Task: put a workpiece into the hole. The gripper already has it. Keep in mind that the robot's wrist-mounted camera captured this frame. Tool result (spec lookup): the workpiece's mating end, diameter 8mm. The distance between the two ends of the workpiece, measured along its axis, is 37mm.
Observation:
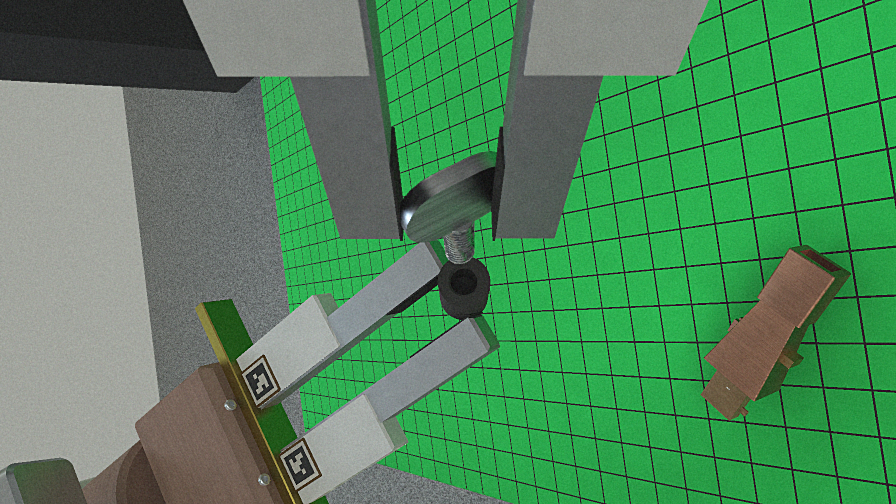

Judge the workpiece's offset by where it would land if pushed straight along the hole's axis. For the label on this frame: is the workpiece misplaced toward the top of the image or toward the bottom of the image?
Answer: Bottom
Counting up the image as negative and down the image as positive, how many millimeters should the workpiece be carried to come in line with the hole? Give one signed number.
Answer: -4 mm
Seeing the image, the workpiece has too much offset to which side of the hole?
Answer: The left
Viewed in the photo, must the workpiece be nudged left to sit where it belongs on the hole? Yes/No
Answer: No
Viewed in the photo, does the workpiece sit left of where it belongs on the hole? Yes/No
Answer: Yes
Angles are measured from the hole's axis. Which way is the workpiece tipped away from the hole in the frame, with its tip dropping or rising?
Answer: dropping
